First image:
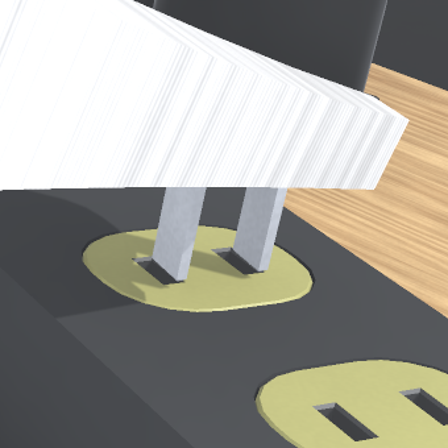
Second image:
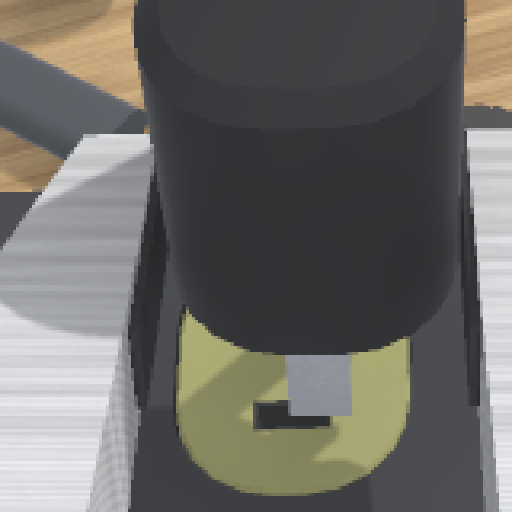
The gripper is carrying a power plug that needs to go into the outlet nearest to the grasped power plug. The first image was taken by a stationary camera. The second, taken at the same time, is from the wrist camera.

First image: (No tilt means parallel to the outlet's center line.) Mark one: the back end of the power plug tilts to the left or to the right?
right
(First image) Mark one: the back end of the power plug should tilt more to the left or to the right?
left
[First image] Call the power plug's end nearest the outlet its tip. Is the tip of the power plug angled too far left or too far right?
Too far left
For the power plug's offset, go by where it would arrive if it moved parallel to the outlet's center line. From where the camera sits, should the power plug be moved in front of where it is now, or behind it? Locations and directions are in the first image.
behind
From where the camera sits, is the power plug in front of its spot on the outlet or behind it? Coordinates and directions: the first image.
in front
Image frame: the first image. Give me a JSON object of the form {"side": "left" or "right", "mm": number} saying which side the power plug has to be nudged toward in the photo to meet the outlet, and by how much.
{"side": "left", "mm": 1}
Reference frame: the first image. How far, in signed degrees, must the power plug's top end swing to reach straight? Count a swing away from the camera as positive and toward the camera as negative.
+2°
